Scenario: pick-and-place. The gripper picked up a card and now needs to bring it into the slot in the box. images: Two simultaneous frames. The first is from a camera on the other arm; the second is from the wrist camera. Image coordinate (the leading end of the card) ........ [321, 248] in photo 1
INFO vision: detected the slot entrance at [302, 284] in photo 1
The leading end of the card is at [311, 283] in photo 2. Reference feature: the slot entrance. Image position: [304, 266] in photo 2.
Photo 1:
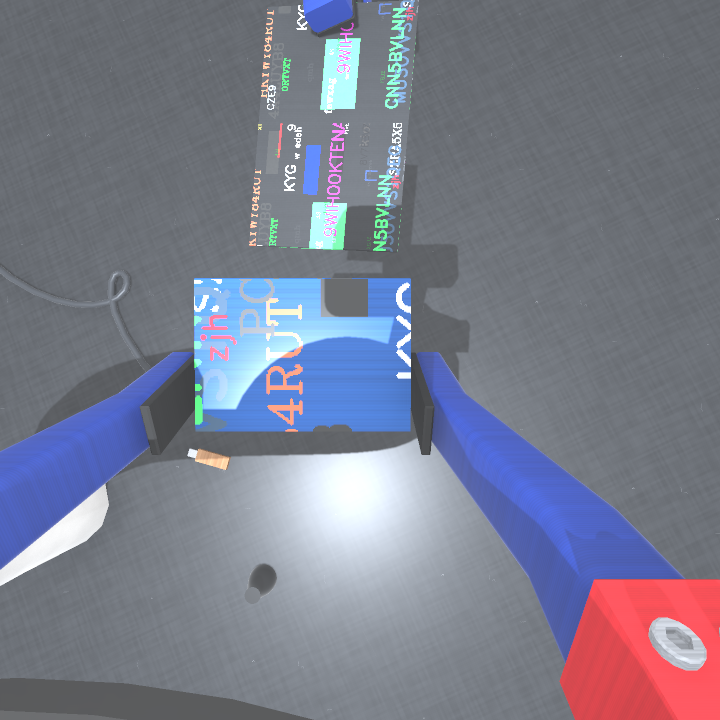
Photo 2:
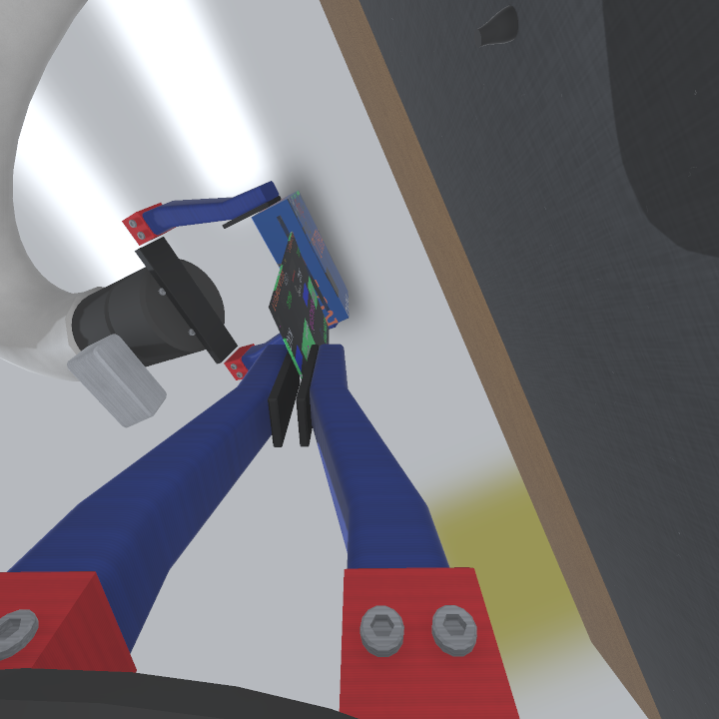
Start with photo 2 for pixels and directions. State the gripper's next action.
Swing the card's tail end 4° to the left and 3° toward the viewer, pivoting on its leading end. Roll it 8° anticlockwise, as seen from its tail end. Shift the card 5.6 mm to the left and 3.9 mm toward the viewer. Then slide it straight in.

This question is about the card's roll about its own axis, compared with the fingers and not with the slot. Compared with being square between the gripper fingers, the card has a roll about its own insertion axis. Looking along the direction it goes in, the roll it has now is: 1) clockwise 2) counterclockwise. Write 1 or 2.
2

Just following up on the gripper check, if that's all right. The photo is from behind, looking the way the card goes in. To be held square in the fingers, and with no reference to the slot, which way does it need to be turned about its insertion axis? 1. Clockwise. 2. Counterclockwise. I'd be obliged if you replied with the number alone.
1

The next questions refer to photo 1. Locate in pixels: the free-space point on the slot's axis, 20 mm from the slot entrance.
[302, 227]

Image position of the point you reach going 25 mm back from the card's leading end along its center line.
[327, 178]

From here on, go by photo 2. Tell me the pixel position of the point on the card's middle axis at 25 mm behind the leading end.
[309, 303]

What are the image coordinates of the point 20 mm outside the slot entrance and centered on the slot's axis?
[301, 276]

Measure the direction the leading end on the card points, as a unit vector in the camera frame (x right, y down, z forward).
[-0.08, -0.53, 0.85]

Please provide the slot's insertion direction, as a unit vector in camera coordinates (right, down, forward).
[-0.04, -0.47, 0.88]

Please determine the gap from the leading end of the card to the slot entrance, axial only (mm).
12.8

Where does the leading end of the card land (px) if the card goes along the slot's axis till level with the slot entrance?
[312, 276]

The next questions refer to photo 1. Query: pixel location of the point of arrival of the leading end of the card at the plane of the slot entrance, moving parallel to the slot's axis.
[321, 285]
